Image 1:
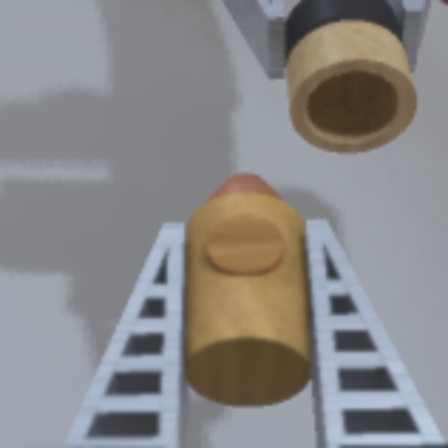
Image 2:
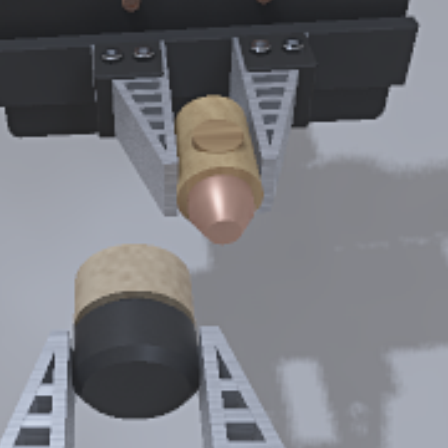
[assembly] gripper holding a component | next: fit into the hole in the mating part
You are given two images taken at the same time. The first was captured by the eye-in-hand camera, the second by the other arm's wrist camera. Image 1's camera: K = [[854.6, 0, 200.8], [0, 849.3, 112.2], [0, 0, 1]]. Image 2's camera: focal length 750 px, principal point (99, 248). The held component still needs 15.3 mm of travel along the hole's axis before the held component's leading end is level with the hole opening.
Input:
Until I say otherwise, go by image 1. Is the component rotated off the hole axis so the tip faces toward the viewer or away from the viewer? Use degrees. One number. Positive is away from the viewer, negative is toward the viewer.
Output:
+1.5

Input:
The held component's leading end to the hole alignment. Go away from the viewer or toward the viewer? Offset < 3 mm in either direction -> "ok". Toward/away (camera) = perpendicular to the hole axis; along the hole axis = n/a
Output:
ok

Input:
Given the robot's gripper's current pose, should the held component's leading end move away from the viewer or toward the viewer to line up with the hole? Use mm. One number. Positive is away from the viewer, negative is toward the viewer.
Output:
-1

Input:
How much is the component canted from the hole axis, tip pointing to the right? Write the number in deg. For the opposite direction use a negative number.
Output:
+0.5

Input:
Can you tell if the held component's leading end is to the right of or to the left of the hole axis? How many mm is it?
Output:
Left, 19 mm

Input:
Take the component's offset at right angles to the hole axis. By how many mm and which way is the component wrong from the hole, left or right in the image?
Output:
19 mm left

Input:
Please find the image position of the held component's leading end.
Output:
(245, 188)

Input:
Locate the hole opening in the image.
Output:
(353, 108)

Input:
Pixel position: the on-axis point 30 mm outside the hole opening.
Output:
(376, 243)

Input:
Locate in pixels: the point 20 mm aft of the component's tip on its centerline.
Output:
(246, 286)

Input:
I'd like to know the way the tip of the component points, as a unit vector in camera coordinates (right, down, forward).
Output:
[0.03, -0.65, 0.76]

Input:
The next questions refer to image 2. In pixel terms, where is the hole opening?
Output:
(132, 283)

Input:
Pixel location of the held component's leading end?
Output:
(224, 232)

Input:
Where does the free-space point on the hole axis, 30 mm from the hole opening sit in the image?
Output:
(129, 177)

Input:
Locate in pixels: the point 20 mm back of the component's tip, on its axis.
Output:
(215, 166)

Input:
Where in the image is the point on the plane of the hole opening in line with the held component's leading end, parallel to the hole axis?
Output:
(233, 290)

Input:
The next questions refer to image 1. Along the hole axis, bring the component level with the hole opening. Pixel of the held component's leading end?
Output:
(243, 125)
